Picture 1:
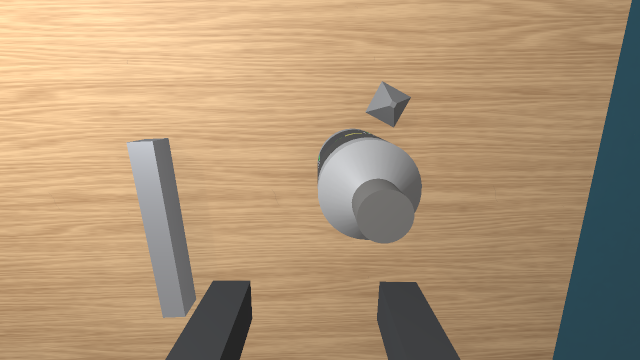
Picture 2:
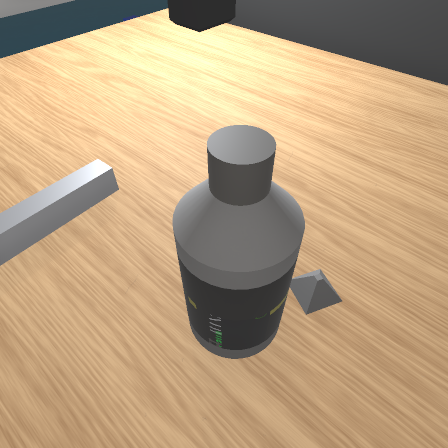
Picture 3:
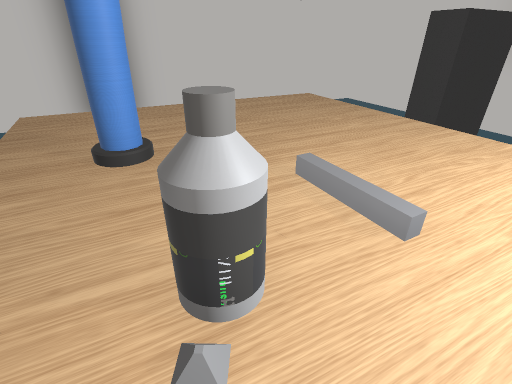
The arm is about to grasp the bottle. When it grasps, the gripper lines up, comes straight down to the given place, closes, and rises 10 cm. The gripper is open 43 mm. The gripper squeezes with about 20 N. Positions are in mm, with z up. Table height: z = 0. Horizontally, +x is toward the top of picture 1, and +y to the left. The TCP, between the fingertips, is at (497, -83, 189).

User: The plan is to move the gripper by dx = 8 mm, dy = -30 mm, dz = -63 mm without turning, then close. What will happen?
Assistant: It's held firmly, and lifts cleanly.
